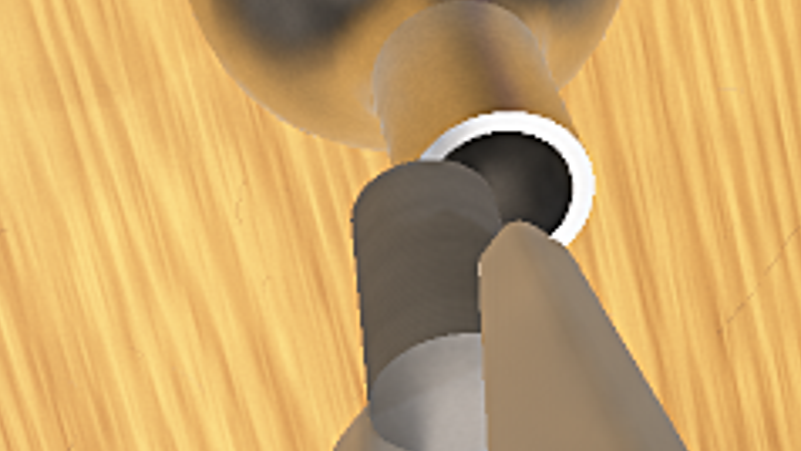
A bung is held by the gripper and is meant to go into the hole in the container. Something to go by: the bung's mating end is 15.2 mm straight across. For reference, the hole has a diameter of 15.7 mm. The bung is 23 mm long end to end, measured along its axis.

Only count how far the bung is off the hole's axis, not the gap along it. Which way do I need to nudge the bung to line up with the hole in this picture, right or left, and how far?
Right, 7.9 mm

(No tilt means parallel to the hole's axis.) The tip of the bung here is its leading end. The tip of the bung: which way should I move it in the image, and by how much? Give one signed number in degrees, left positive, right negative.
4°

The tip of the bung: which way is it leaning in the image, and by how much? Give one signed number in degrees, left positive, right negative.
-4°

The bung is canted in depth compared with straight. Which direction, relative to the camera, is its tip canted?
Toward the camera

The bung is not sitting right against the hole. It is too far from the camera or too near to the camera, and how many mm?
Too near to the camera, by 7.3 mm.

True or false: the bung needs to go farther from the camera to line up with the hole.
True
